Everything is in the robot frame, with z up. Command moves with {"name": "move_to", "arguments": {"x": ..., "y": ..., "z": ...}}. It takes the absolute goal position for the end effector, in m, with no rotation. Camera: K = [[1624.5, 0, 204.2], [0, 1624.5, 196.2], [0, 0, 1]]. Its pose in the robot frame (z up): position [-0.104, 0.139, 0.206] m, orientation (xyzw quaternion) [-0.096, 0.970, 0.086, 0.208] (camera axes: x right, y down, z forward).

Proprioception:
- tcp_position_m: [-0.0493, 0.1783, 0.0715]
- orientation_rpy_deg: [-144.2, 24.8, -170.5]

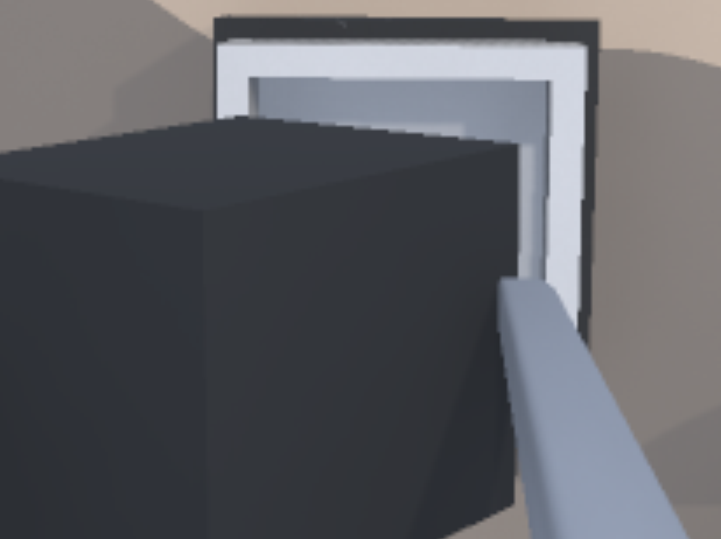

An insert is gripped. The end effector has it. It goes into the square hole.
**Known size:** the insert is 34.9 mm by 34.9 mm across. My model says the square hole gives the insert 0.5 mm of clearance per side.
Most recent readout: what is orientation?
[-144.2, 24.8, -170.5]
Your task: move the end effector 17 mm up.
{"name": "move_to", "arguments": {"x": -0.0493, "y": 0.1783, "z": 0.0885}}
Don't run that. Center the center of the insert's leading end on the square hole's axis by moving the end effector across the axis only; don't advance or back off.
{"name": "move_to", "arguments": {"x": -0.0502, "y": 0.1758, "z": 0.0711}}
